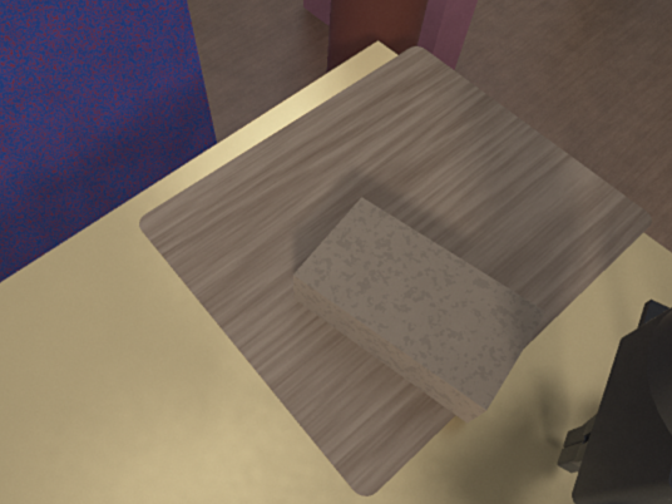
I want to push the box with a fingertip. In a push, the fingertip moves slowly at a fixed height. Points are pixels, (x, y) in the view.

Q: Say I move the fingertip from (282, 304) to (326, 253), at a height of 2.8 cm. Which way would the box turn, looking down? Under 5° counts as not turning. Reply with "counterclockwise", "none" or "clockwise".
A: clockwise
